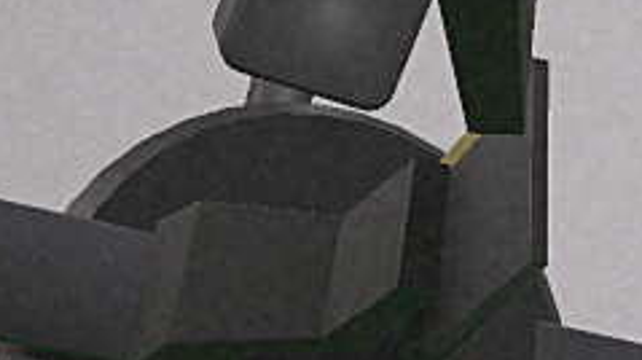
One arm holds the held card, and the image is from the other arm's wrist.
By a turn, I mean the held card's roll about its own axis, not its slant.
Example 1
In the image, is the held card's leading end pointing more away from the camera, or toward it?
Toward
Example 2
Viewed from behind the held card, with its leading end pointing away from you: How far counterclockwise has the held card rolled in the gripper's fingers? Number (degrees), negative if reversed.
-4
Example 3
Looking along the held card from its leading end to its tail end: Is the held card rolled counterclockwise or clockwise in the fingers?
Counterclockwise
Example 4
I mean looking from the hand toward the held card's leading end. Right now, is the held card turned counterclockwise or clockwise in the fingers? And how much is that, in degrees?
Clockwise, 4 deg
